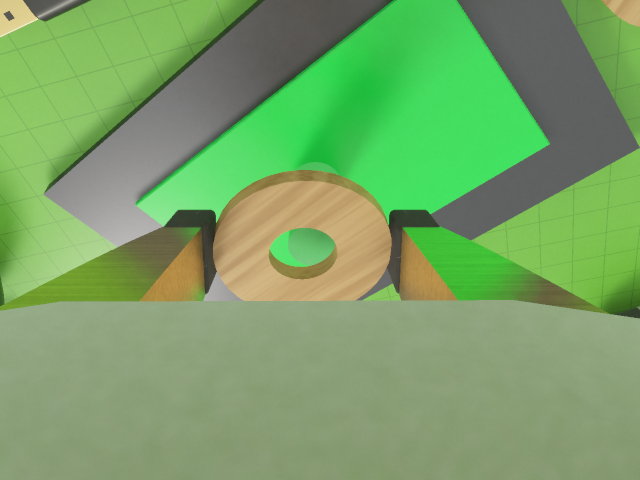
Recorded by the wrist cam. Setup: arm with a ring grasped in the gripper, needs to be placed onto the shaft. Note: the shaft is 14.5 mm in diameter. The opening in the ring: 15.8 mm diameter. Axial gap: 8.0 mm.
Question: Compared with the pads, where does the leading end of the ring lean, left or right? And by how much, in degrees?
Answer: Left, 3°
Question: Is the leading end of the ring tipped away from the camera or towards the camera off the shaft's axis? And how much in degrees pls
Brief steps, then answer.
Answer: If it were straight, the ring would be seen about 42° from end-on
It's seen about 41° from end-on
Its back end leans 42 - 41 = 1° towards the camera, so its leading end points away from the camera
Final answer: Away, 1°
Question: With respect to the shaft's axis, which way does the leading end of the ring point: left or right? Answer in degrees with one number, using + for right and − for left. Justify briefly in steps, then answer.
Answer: Leading end at (302, 242)
10 mm back along its center line: (304, 271)
If it were straight, that would be at (302, 272)
The difference has a component of 2.5 px right
At about 4.52 px/mm, that's 2.5 / 4.52 = 0.6 mm
Its back end leans asin(0.6 / 10) = 3° that way, so its leading end points left
Final answer: -3
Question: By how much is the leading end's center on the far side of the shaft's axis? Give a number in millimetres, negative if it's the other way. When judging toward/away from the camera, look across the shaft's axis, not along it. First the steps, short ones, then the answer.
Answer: Leading end at (302, 242), shaft at (316, 245)
Gap along the axis ≈ 8.0 mm
Pushed straight on, it lands at (302, 220)
Its miss has a component of 25.5 px towards the camera
Scale that way ≈ 3.04 px/mm
Offset = 25.5 / 3.04 = 8.4 mm
Final answer: -8.4
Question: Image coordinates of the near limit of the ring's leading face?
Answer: (300, 169)
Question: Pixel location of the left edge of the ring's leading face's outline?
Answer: (214, 245)
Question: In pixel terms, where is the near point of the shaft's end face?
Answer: (316, 223)
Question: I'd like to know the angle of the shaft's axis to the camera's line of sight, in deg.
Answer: 42°
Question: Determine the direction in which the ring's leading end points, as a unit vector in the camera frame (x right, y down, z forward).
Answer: [-0.07, -0.65, 0.76]
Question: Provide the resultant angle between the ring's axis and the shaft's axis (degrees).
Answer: 3°
